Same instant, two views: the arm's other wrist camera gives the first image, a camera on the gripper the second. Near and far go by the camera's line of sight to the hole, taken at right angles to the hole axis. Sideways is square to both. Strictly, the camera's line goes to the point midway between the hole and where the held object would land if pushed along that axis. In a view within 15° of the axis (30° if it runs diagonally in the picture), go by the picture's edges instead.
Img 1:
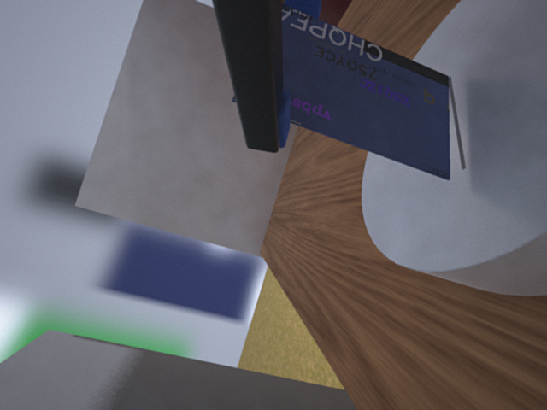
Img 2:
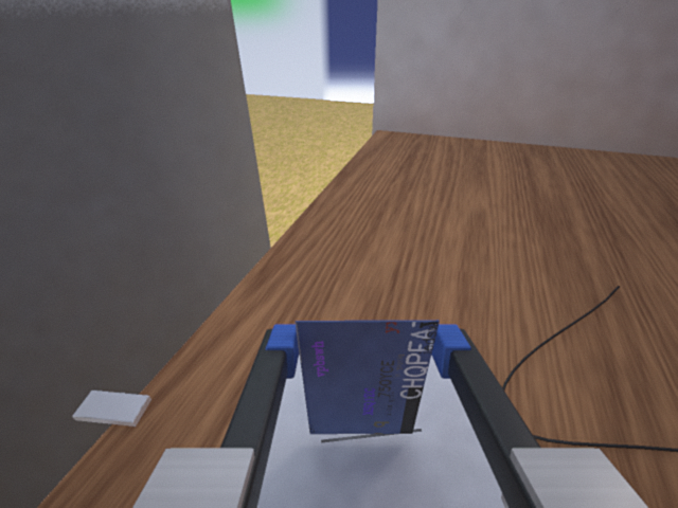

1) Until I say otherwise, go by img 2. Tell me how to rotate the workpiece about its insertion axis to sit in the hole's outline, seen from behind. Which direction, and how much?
Counterclockwise, 6 degrees

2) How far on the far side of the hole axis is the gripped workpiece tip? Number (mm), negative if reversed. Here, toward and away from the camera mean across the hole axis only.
-2

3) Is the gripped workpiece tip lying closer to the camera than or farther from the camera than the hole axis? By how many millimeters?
2 mm closer

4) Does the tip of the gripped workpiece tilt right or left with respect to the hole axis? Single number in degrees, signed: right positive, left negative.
0

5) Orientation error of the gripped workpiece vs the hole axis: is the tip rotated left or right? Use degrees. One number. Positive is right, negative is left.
0
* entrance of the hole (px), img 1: (455, 118)
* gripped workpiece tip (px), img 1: (449, 124)
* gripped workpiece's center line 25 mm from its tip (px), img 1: (396, 103)
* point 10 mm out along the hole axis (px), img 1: (436, 110)
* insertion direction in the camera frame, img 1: [0.94, 0.29, 0.16]
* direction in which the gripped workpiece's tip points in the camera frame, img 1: [0.94, 0.29, 0.16]
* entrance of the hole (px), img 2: (371, 435)
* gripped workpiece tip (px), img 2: (361, 433)
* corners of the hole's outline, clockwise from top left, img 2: (322, 439), (420, 428), (421, 431), (322, 442)
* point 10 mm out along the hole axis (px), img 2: (372, 426)
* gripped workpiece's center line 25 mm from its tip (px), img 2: (362, 407)
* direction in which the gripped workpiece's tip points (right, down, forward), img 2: [0.01, 0.80, 0.60]
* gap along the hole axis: 5 mm
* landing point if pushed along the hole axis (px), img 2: (360, 437)
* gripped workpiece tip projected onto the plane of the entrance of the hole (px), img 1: (458, 127)
